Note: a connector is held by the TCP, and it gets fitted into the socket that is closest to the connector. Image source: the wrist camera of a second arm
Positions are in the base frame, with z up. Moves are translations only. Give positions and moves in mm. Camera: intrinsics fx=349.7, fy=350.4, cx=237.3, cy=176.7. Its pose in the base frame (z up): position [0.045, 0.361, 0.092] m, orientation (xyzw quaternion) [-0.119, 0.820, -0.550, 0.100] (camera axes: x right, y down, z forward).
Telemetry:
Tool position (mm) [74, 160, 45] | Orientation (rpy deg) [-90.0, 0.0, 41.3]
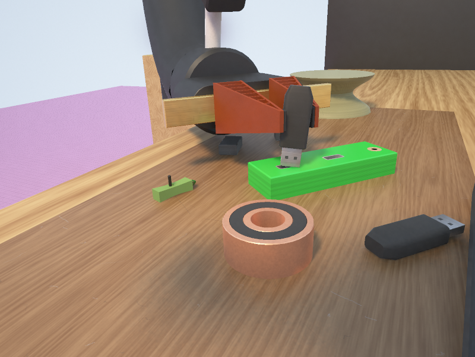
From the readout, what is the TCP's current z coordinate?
45
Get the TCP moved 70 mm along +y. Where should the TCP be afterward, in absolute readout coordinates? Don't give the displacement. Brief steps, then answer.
Now at [74, 160, 45]
Move by [0, 70, 0]
x: 74 + 0 = 74
y: 160 + 70 = 230
z: 45 + 0 = 45
Answer: [74, 230, 45]
